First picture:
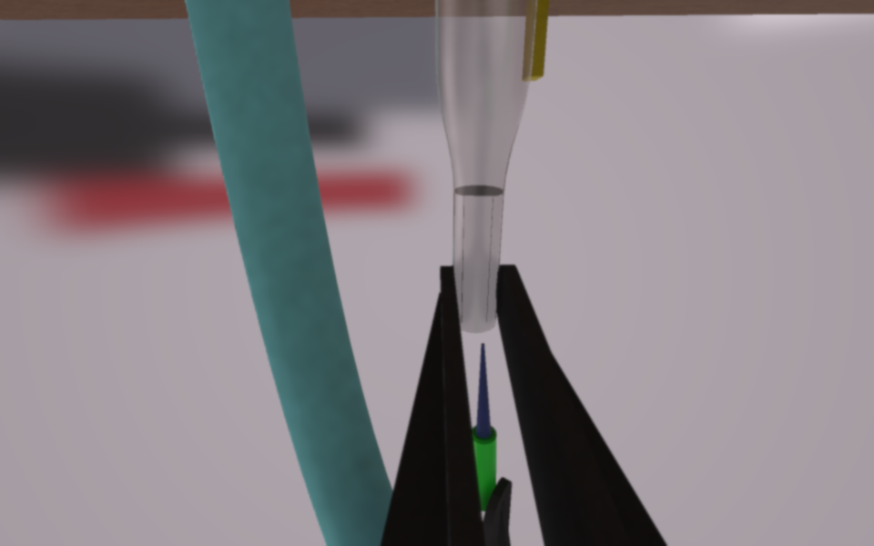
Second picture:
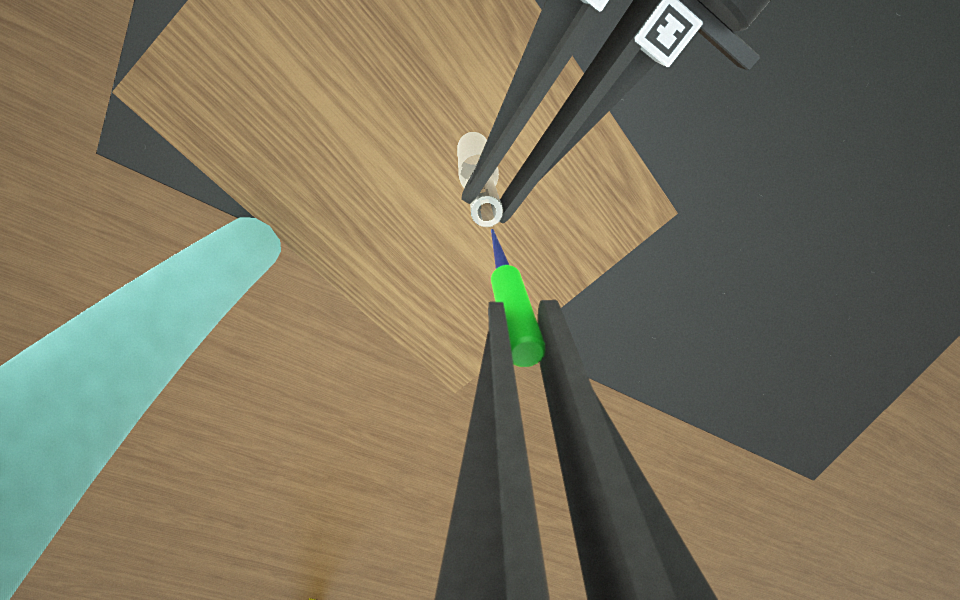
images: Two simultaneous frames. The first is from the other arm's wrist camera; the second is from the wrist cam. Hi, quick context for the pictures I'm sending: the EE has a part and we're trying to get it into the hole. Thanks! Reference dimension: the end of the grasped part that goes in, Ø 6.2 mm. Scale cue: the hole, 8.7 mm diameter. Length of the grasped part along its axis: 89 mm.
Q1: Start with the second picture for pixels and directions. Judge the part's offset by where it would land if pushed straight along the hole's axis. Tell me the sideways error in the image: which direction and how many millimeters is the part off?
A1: Right, 0.6 mm

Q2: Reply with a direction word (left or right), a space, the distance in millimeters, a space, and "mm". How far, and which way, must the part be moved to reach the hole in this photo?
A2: left 0.6 mm

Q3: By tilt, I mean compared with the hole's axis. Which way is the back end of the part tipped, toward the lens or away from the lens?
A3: Away from the lens

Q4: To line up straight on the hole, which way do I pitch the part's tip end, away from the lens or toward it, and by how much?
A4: Away from the lens, 3°

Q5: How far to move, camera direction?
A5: 4.9 mm toward the camera.

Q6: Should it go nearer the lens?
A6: Yes

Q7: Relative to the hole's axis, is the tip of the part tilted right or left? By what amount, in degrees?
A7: 1° left
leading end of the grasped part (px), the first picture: [482, 344]
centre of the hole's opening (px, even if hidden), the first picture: [474, 321]
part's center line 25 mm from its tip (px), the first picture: [483, 396]
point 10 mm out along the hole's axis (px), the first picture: [473, 345]
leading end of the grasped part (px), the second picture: [492, 230]
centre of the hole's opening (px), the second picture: [486, 212]
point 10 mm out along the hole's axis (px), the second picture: [488, 219]
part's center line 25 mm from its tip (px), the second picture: [499, 254]
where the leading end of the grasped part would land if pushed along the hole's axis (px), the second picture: [490, 221]
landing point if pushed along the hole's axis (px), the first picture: [484, 316]
